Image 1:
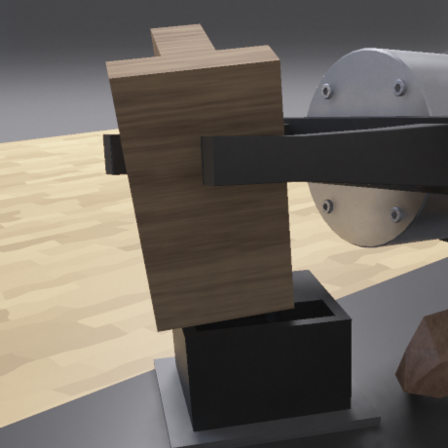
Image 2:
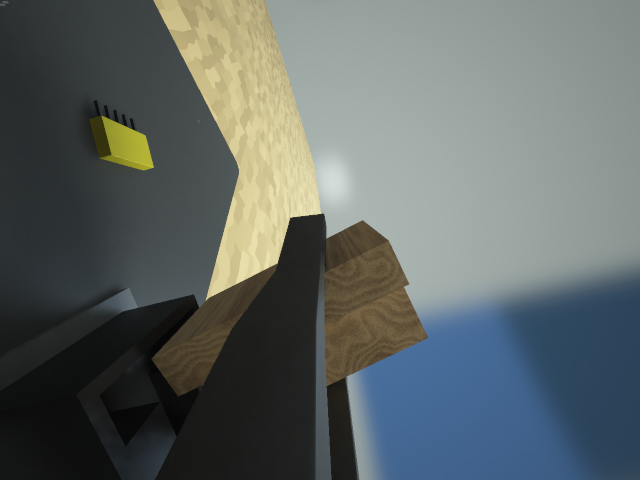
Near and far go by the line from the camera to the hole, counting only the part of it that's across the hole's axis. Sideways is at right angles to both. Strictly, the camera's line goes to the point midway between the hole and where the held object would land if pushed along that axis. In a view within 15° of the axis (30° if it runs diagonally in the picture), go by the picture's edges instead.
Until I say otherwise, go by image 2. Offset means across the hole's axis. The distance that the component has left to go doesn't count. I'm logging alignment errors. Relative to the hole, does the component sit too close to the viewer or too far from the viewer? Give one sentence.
It sits too far from the viewer.

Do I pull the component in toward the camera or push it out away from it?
Pull it in toward the camera, 9.7 mm.

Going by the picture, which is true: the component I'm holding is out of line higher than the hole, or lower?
higher

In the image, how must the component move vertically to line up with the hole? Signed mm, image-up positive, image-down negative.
-6.9 mm

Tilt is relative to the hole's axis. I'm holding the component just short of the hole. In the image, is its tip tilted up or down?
Down

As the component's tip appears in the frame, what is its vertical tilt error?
Tip tilted down
